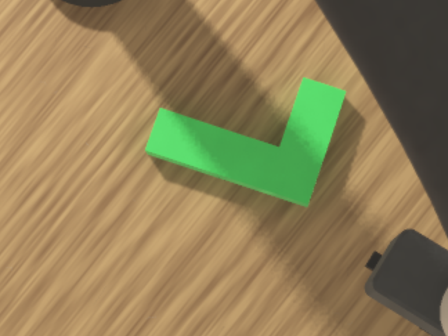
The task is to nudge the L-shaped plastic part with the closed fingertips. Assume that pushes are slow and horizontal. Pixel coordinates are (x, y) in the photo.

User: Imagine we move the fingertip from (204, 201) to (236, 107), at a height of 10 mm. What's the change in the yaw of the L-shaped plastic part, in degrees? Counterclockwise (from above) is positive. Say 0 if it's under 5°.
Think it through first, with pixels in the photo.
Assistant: In the photo, it goes mostly up.
The center of mass is at (258, 146).
The push's line passes left of the center of mass.
Pushing up, left of the center of mass, turns it clockwise.
Answer: -39
